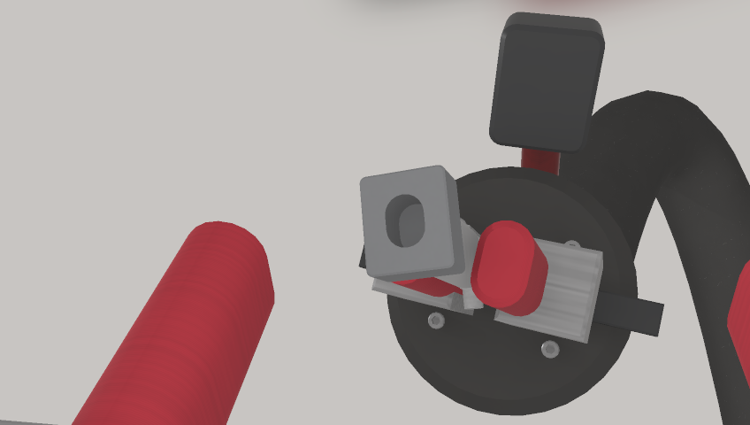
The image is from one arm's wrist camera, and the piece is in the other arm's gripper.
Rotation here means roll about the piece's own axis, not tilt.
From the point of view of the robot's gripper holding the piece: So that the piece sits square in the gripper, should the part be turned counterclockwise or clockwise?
counterclockwise
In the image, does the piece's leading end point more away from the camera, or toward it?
toward
